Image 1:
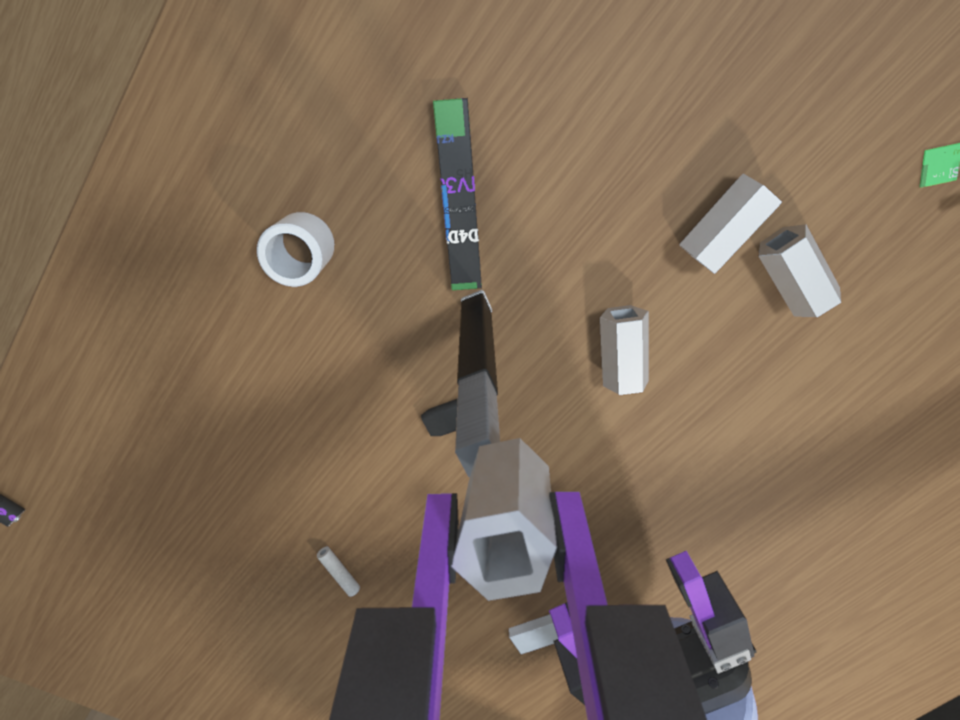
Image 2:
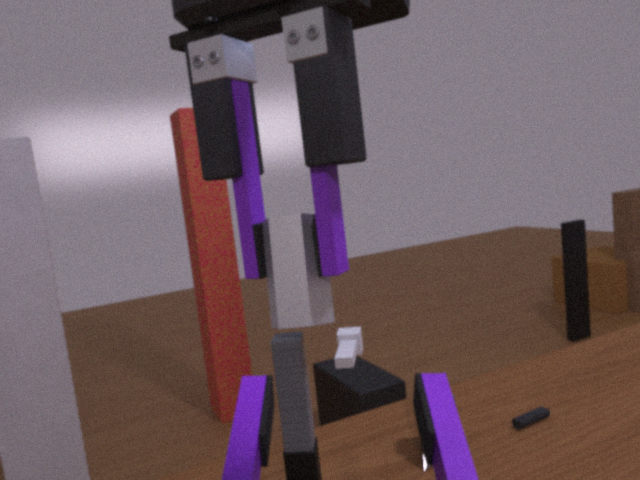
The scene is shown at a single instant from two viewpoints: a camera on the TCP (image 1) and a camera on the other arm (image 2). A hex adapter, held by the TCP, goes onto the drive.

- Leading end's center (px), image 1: [508, 474]
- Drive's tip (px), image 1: [478, 458]
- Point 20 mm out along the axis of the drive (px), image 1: [479, 497]
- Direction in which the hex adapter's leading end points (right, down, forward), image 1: [0.08, -0.26, 0.96]
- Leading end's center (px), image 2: [302, 325]
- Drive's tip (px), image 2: [286, 336]
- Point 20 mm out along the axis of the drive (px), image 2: [281, 291]
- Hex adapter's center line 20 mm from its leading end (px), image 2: [298, 278]
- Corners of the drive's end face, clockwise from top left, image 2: [274, 333], [302, 331], [299, 340], [270, 342]
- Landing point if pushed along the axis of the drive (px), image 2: [304, 339]
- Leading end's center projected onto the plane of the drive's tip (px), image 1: [507, 463]
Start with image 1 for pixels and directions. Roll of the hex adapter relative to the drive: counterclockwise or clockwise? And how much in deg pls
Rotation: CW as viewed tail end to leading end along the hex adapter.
8° clockwise
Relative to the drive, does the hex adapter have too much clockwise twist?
Yes.
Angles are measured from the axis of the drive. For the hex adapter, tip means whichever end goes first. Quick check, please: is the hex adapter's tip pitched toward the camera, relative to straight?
No
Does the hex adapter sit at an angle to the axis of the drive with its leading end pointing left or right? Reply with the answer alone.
Right
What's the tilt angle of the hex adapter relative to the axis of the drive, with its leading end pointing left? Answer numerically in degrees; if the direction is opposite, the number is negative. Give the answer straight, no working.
-4
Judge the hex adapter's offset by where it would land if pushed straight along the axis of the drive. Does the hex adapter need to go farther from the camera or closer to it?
Closer to the camera, by 2.5 mm.
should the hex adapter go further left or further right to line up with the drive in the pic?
further left
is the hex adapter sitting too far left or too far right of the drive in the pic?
too far right
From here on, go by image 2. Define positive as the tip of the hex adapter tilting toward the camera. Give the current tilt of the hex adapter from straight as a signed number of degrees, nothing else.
12
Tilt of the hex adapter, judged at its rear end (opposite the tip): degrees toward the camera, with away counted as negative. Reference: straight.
-12°
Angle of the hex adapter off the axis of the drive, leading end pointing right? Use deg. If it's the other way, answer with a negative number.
-1
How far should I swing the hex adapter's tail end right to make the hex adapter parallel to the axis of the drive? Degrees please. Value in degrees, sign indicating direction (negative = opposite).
-1
